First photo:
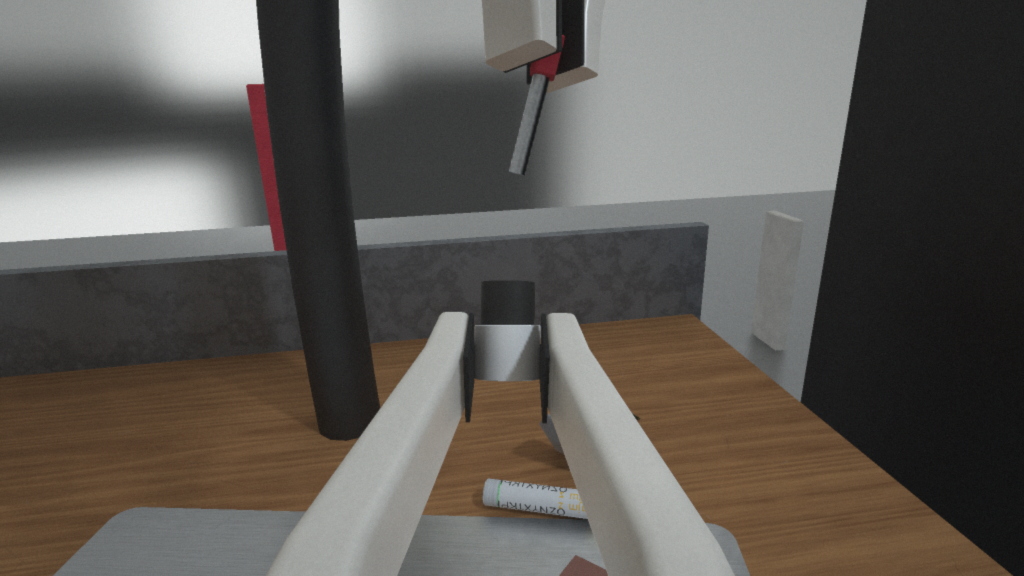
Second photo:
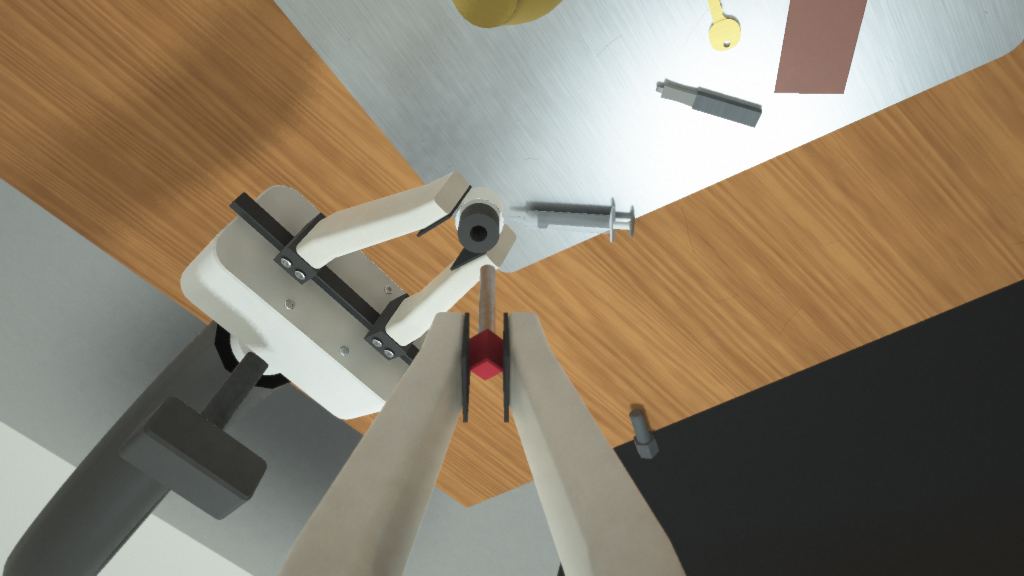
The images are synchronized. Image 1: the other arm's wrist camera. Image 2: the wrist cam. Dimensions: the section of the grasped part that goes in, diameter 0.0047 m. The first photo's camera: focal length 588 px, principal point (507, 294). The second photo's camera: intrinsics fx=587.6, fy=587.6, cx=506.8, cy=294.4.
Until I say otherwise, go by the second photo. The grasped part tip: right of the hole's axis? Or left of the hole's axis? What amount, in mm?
Right, 3.6 mm
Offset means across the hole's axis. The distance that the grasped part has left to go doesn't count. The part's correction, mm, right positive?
-3.6 mm
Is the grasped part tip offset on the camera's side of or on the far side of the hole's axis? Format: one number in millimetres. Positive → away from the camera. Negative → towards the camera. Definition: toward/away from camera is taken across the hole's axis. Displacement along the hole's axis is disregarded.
-0.5
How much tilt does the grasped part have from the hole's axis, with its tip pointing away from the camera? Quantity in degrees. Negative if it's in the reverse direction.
-19
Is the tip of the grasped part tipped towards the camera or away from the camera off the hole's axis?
Towards
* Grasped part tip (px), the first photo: (516, 173)
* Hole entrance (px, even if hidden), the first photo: (507, 282)
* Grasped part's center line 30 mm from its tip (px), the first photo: (545, 63)
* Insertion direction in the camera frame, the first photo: [-0.01, 1.00, -0.06]
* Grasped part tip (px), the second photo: (487, 270)
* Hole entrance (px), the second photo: (478, 233)
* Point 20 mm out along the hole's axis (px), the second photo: (476, 256)
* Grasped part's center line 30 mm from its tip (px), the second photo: (486, 348)
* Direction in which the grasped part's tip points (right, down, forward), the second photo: [-0.01, -0.72, 0.69]
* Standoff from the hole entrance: 30.6 mm
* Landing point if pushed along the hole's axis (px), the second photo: (489, 232)
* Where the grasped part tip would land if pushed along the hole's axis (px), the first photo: (515, 283)
